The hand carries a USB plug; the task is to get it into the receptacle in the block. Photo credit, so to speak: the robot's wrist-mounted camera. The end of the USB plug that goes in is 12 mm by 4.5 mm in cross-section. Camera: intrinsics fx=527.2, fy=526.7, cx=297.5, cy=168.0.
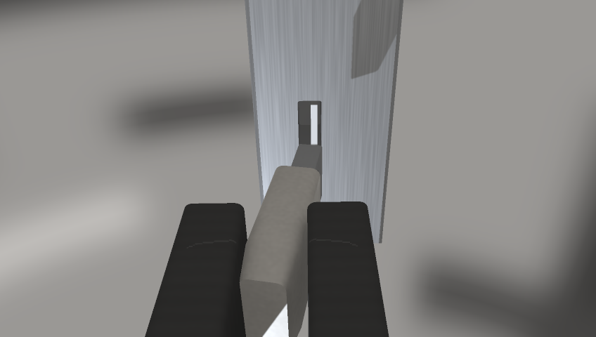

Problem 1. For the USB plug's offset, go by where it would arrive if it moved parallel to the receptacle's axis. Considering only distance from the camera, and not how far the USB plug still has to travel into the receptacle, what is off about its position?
It is too far from the camera
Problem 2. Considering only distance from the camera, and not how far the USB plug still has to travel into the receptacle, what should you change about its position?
Move it closer to the camera
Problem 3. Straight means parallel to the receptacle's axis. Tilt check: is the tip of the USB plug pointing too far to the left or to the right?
right
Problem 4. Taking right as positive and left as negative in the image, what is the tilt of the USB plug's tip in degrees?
11°
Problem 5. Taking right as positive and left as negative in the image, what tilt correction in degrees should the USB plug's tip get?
-11°
